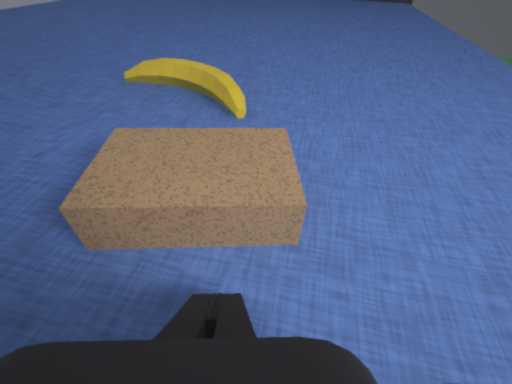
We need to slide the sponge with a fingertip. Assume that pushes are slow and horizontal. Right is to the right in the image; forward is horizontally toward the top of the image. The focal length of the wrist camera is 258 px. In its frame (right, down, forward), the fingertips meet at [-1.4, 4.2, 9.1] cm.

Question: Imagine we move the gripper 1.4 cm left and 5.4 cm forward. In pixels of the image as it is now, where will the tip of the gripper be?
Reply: [200, 202]

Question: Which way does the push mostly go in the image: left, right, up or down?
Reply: up

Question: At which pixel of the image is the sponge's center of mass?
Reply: [199, 181]

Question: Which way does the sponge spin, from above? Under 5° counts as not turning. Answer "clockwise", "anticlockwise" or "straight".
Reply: straight
